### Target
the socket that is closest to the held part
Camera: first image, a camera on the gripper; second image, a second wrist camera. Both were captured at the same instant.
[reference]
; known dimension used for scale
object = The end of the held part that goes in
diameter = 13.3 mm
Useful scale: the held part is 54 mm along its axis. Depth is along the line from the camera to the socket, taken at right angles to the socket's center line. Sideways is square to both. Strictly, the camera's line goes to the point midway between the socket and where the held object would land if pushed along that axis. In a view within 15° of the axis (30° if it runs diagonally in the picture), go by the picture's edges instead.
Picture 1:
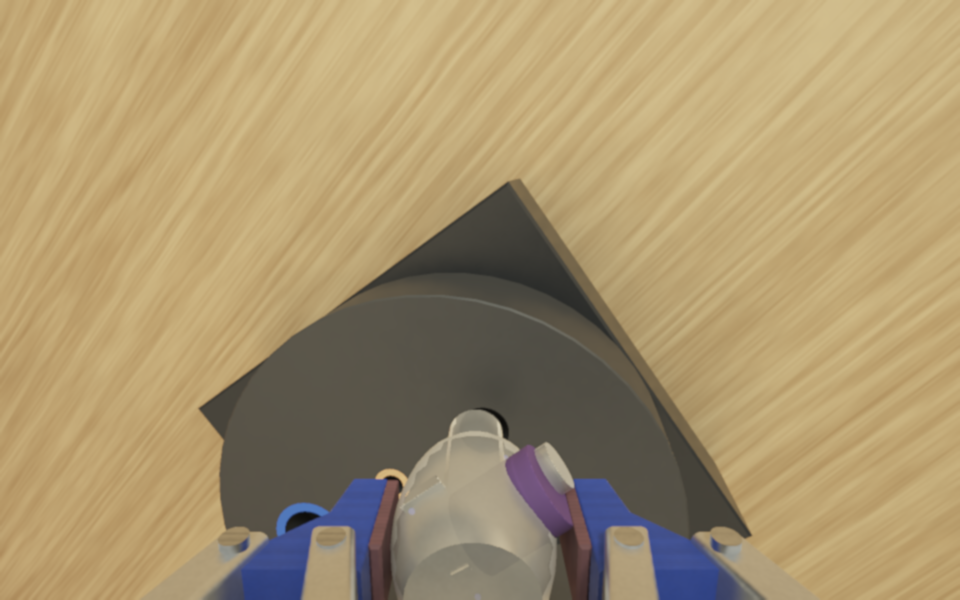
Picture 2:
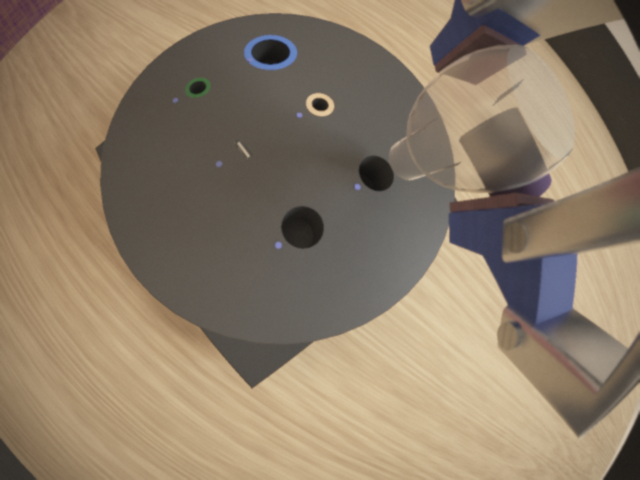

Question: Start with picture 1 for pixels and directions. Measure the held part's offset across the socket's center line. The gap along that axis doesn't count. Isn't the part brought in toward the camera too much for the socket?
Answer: Yes
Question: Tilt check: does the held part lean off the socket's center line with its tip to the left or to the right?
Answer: Left
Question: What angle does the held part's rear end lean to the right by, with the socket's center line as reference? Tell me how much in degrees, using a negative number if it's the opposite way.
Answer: 8
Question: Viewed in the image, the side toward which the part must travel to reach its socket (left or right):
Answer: Right
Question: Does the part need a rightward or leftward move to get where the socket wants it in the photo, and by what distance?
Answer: Rightward, 2 mm
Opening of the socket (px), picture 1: [484, 430]
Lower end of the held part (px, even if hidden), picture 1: [475, 432]
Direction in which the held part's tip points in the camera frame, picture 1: [0.00, -0.24, 0.97]
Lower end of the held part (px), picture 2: [406, 160]
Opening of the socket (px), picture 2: [376, 173]
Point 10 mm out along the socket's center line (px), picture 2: [388, 162]
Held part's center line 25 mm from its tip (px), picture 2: [452, 139]
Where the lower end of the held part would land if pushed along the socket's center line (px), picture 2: [390, 173]
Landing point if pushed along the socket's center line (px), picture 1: [482, 412]
